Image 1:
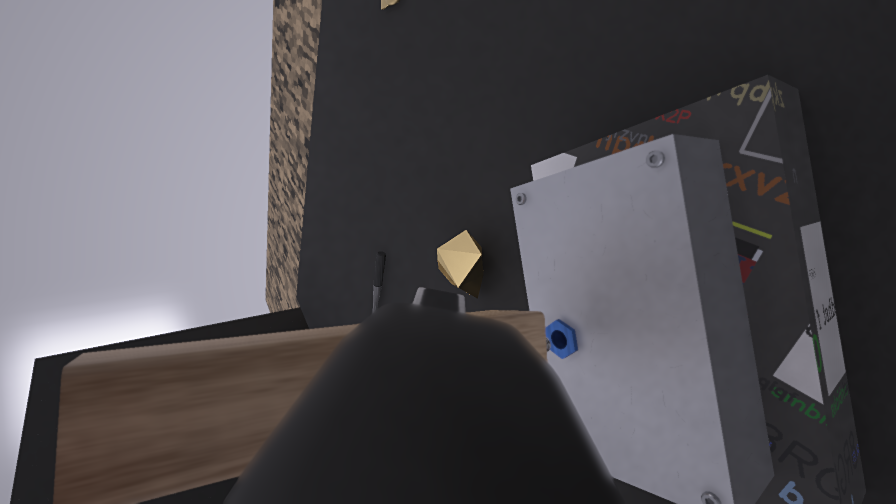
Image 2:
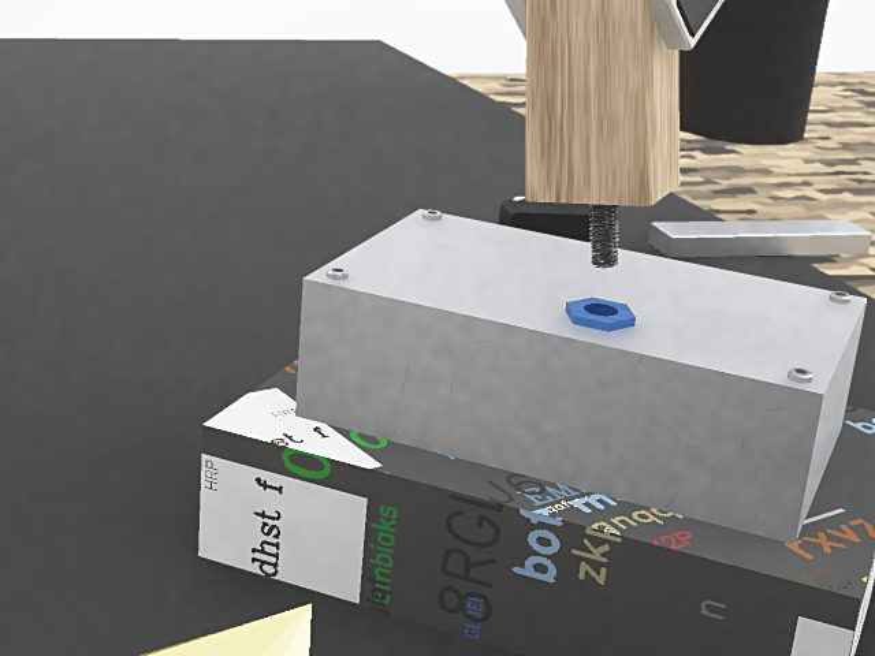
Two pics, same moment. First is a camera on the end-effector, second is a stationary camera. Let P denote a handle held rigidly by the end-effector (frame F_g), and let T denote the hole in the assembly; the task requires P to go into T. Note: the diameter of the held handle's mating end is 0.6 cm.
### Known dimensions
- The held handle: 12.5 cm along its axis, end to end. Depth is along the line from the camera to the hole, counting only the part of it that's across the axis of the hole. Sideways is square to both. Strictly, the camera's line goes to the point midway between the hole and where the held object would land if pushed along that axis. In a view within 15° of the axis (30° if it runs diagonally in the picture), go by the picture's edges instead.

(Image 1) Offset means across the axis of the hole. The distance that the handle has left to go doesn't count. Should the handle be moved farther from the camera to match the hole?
Yes
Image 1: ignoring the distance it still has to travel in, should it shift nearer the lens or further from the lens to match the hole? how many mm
further from the lens, 1.3 mm
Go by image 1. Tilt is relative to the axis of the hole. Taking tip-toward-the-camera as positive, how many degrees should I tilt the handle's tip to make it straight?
5.3 degrees
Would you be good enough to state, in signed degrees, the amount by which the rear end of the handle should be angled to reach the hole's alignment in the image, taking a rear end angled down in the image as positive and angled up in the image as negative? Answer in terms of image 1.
+6.9°
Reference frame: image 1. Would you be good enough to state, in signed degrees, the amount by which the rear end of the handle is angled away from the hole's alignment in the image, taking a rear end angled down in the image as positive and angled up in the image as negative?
-6.9°
